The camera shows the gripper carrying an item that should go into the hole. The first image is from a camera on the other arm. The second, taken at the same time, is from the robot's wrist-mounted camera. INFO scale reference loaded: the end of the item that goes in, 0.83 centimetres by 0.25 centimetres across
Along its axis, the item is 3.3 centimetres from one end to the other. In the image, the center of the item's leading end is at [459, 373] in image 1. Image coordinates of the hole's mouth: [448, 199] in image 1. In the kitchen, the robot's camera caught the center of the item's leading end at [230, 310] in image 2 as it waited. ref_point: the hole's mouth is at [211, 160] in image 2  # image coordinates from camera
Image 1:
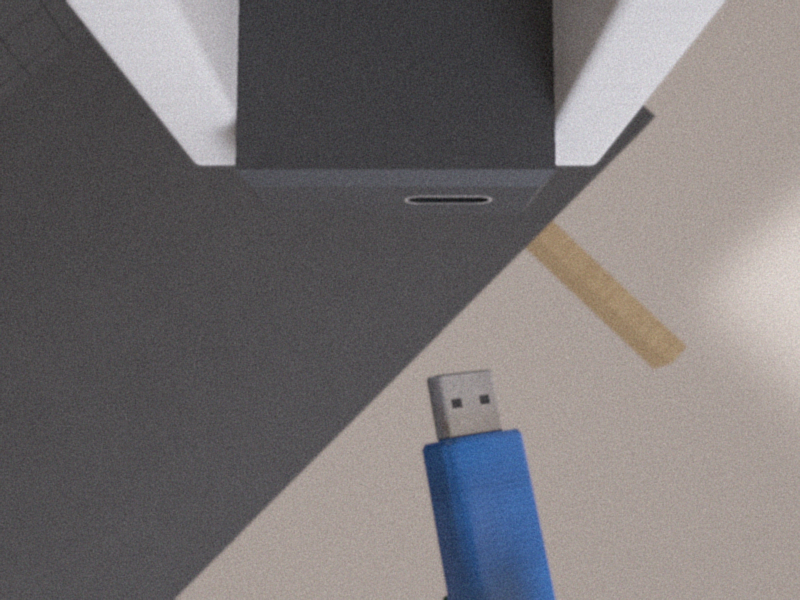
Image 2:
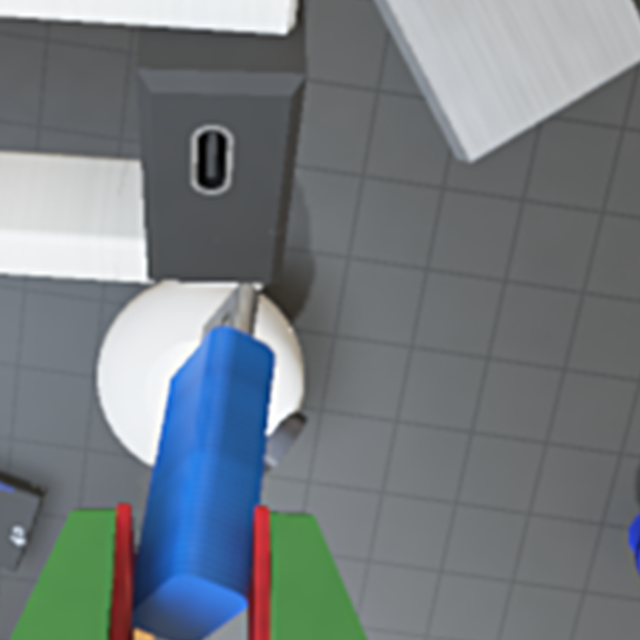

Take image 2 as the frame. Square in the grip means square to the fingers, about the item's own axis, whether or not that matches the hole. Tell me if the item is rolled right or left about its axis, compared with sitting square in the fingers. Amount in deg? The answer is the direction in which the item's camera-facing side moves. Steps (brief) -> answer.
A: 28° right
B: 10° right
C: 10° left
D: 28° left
Across its leading end, its midline runs from [219, 304] to [242, 316]
Square in the fingers, that would run from [217, 309] to [244, 311]
So it's rolled about 28° right
Answer: A
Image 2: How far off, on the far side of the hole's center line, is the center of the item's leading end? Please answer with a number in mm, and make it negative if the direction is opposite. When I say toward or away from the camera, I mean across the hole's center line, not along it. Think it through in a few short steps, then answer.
Image 2: leading end at [230, 310], hole at [211, 160]
Image 1: leading end at [459, 373], hole at [448, 199]
Let g be the gap along the axis, d the offset away from image 2's camera, and s the offset to the right in image 2
s ≈ 2.0 mm
In image 2 it looks 13.5 mm out along the axis: 0.74 g + 0.67 d - 0.01 s = 13.5
In image 1 it looks 1.1 mm across the axis (right is positive): -1.0 d - 0.04 s = 1.1
Solving: g = 19.3 mm, d = -1.2 mm
Answer: -1.2
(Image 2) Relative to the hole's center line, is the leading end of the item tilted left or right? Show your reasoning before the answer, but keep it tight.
Leading end at [230, 310]
30 mm back along its center line: [189, 583]
If it were straight, that would be at [229, 613]
The difference has a component of 39.9 px left
At about 12.49 px/mm, that's 39.9 / 12.49 = 3.2 mm
Its tail end leans asin(3.2 / 30) = 6° that way, so its leading end points right
Answer: right
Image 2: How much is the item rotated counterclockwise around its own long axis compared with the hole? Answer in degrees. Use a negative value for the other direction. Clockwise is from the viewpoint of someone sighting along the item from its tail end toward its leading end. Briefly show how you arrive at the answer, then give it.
Across its leading end, its midline runs from [219, 304] to [242, 316]
Matched to the hole, that would run from [217, 308] to [244, 311]
So it's rolled about 28° clockwise
Answer: -28
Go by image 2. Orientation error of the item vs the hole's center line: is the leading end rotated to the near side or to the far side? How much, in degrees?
far side, 10°
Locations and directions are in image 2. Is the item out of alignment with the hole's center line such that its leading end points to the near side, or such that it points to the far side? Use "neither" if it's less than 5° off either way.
far side
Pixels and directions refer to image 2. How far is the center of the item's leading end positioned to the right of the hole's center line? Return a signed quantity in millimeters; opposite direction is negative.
+2.0
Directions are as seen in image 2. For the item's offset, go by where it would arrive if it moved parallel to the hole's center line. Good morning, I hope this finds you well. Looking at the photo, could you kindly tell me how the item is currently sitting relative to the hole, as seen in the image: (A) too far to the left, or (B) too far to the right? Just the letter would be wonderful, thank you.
B
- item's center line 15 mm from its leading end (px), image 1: [485, 510]
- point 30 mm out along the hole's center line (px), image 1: [450, 473]
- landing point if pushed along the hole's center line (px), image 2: [231, 152]
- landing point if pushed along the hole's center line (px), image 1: [457, 203]
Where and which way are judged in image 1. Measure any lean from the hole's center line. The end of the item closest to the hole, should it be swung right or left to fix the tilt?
It should be swung right.
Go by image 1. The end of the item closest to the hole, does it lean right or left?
It leans left.
